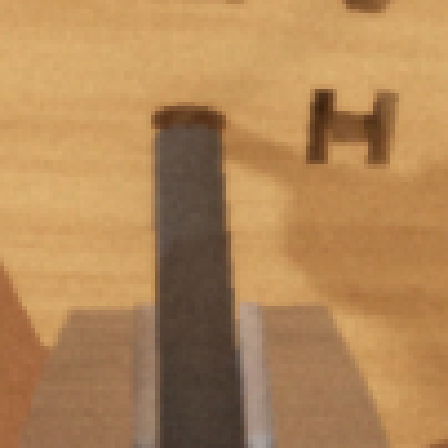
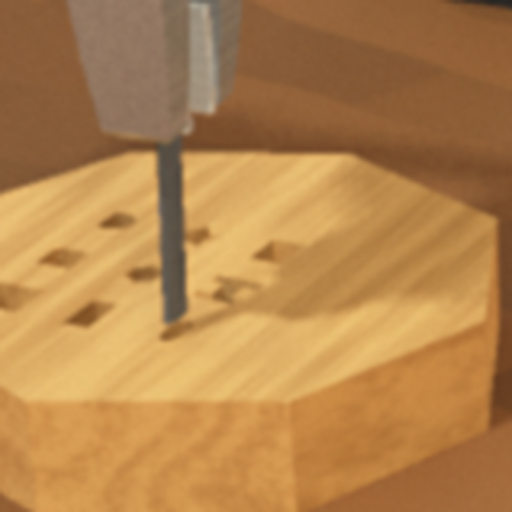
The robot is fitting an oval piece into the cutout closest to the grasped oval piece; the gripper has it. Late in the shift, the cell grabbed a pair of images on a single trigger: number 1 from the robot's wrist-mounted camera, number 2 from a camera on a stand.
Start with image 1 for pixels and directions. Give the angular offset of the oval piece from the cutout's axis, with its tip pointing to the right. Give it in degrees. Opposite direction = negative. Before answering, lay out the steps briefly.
Tip at (187, 137)
50 mm back along its center line: (199, 402)
If it were straight, that would be at (195, 388)
The difference has a component of 3.5 px to the right
At about 10.09 px/mm, that's 3.5 / 10.09 = 0.3 mm
Its rear end leans asin(0.3 / 50) = 0° that way
So: 0
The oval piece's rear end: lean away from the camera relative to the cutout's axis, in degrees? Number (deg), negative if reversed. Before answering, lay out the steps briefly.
If it were straight, the oval piece would be seen about 30° from end-on
It's seen about 32° from end-on
Its rear end leans 32 - 30 = 2° further from the camera, so its tip points nearer to the camera
So: +2
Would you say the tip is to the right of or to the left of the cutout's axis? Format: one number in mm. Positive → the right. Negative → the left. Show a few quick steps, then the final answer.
Tip at (187, 137), cutout at (188, 121)
Gap along the axis ≈ 3.6 mm
Pushed straight in, it lands at (187, 123)
Its miss has a component of 1.9 px to the left
Scale that way ≈ 8.04 px/mm
Offset = 1.9 / 8.04 = 0.2 mm
So: -0.2
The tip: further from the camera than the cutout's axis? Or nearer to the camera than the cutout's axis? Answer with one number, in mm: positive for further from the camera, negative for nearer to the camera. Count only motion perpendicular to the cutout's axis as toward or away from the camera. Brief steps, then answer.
Image 1: tip at (187, 137), cutout at (188, 121)
Image 2: tip at (175, 315), cutout at (176, 331)
Let g be the gap along the axis, d the offset away from image 1's camera, and s the offset to the right in image 1
s ≈ -0.2 mm
In image 1 it looks 2.0 mm out along the axis: 0.49 g + 0.87 d = 2.0
In image 2 it looks 3.1 mm out along the axis: 0.9 g - 0.21 d + 0.39 s = 3.1
Solving: g = 3.6 mm, d = 0.3 mm
So: +0.3
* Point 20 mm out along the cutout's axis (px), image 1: (191, 206)
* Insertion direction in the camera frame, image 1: [-0.01, -0.43, 0.90]
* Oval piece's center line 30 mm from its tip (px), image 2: (170, 177)
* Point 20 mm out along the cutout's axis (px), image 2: (168, 239)
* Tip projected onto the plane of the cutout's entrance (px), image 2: (176, 331)
